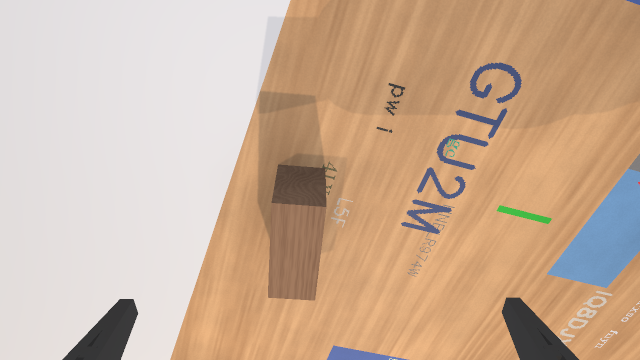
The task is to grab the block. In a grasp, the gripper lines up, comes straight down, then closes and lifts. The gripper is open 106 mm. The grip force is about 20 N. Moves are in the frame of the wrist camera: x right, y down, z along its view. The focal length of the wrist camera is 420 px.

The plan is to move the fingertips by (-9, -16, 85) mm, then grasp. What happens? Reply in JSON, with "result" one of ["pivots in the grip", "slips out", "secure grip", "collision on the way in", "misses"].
{"result": "secure grip"}
